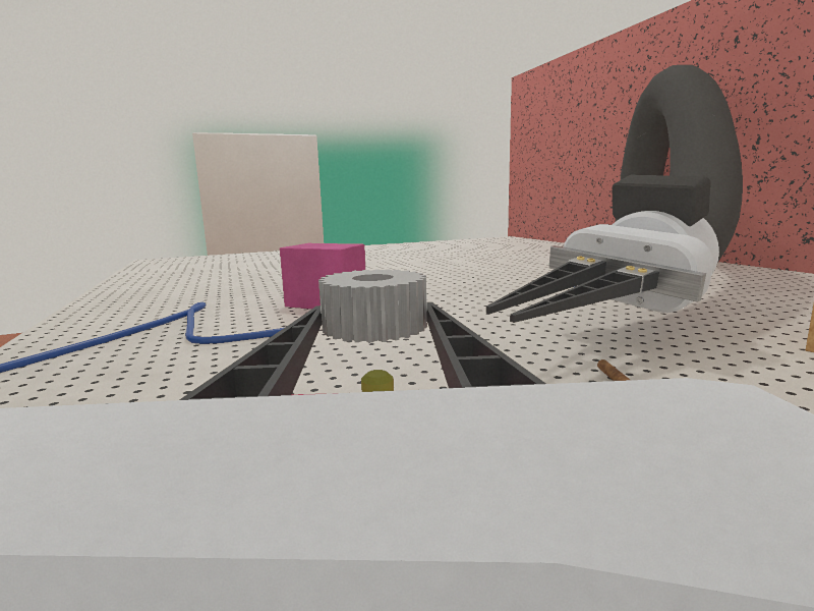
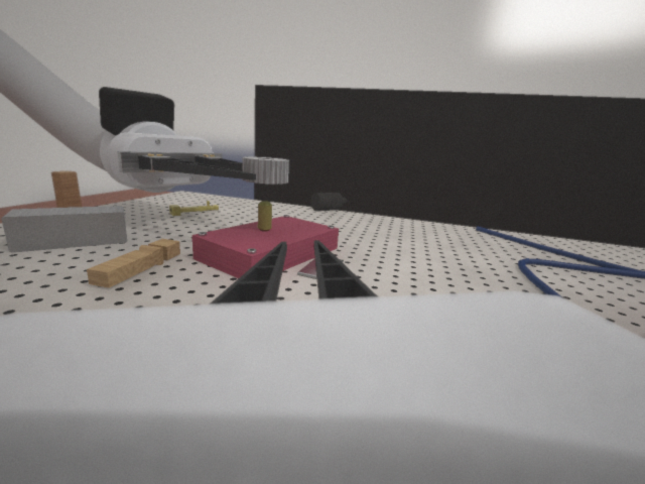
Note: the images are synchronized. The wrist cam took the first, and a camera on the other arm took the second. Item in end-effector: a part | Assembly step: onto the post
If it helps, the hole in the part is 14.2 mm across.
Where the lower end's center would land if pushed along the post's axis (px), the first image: (377, 373)
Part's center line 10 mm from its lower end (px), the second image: (265, 168)
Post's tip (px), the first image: (377, 373)
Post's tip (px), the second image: (265, 201)
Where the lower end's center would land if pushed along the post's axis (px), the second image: (265, 201)
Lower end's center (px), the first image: (375, 326)
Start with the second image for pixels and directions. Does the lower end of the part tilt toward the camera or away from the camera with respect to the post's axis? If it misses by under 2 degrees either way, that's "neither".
neither
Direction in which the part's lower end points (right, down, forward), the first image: [0.03, 0.97, 0.23]
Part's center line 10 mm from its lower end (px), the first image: (373, 298)
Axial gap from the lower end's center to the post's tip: 17.2 mm
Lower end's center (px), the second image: (265, 180)
